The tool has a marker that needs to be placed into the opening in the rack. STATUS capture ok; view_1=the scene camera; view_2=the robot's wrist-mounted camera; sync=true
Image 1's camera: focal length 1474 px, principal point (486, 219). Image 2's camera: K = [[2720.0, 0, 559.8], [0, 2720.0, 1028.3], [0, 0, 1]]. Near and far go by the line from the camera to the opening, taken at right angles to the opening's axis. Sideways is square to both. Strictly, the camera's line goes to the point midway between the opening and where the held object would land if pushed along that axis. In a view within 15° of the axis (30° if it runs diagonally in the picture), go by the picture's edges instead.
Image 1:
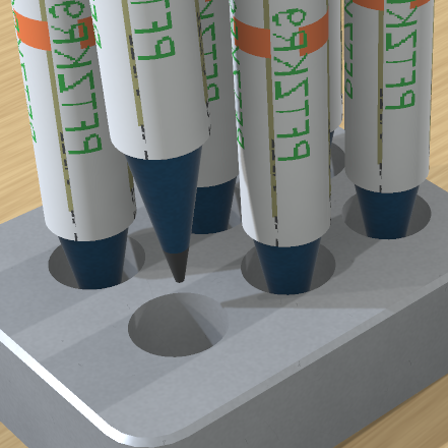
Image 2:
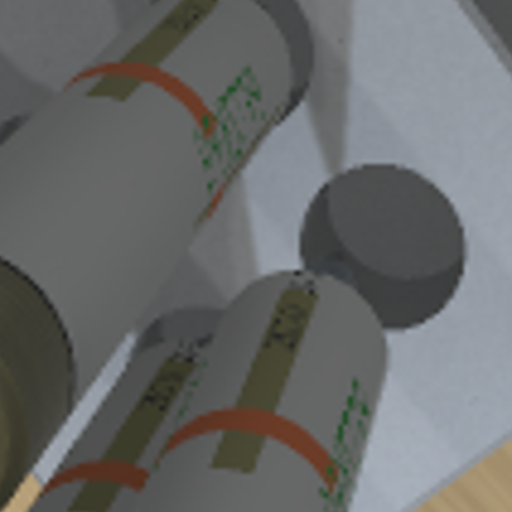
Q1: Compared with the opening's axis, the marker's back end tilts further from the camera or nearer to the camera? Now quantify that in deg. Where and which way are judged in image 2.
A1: 0 degrees
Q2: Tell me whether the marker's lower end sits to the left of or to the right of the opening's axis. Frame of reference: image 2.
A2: left
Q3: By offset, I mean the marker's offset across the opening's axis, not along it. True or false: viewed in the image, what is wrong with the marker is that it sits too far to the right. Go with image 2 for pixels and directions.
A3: False
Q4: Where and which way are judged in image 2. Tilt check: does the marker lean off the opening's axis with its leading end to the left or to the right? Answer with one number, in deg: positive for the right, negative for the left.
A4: -2
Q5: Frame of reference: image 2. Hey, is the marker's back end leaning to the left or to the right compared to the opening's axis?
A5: right
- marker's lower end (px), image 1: (179, 279)
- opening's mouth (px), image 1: (178, 324)
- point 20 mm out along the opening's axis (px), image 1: (170, 230)
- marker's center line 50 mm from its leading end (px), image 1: (147, 26)
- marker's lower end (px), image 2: (337, 259)
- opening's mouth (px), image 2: (382, 248)
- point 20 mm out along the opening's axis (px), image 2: (357, 302)
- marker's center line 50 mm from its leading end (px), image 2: (276, 426)
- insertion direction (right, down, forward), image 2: [0.06, -0.50, 0.86]
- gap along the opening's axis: 6.7 mm
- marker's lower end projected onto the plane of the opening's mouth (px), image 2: (346, 242)
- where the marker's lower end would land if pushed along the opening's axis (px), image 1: (182, 310)
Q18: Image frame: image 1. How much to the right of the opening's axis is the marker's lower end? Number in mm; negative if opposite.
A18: +0.8
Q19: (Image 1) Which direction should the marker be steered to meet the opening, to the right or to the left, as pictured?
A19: It should be steered to the left.
